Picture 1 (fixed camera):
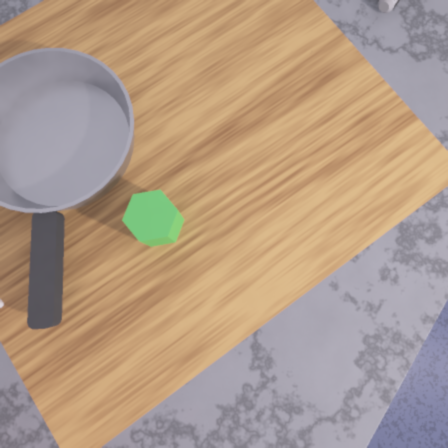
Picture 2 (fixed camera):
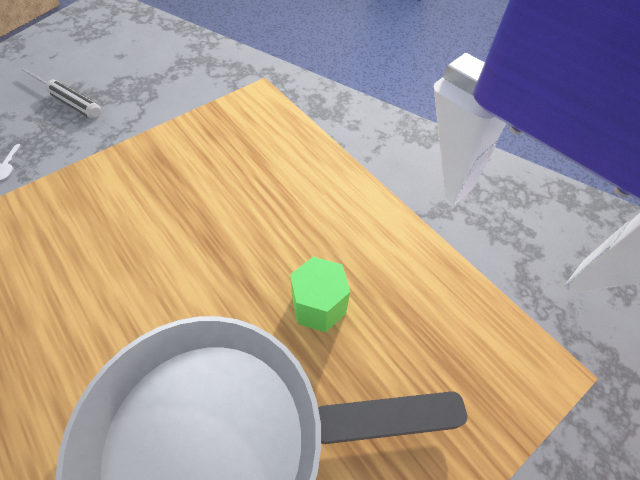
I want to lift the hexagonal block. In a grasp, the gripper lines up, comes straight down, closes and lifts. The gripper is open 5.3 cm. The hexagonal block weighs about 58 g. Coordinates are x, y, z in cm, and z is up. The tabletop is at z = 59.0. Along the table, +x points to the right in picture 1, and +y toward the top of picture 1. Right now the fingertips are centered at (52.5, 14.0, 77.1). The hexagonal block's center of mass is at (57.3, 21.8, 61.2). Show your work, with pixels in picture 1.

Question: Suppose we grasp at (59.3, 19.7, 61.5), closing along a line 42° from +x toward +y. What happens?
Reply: Open fingertips: (153, 262) and (198, 223)
Their height above the table: 2.5 cm
Way in: clear.
The fingers overlap it by 1.9 cm from their tips.
They only catch its edge, so the first finger pushes it aside.
Answer: A finger catches its edge, and pushes it aside.
